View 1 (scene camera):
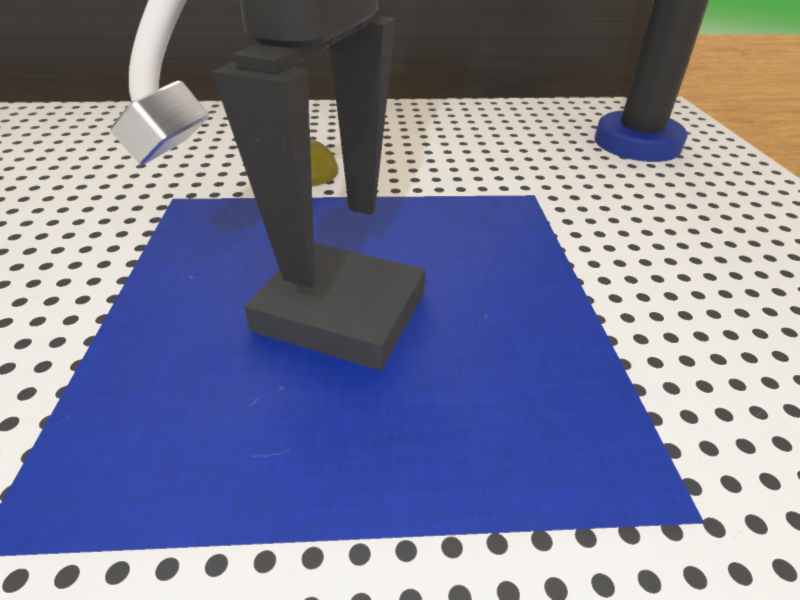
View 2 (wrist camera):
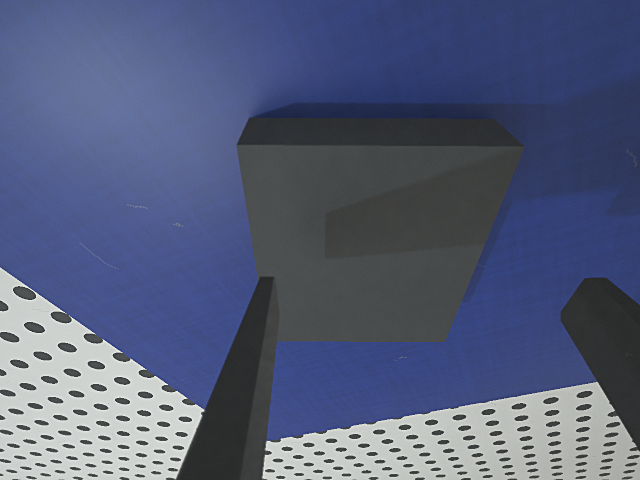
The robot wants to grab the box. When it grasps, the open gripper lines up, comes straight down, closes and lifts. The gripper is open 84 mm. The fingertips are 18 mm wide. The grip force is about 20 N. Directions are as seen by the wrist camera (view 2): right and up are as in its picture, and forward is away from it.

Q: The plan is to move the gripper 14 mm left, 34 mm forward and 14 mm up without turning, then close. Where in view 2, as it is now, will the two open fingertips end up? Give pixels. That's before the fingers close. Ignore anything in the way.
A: (253, 244) and (471, 244)

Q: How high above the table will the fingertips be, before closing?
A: 7 mm

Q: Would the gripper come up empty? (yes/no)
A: no
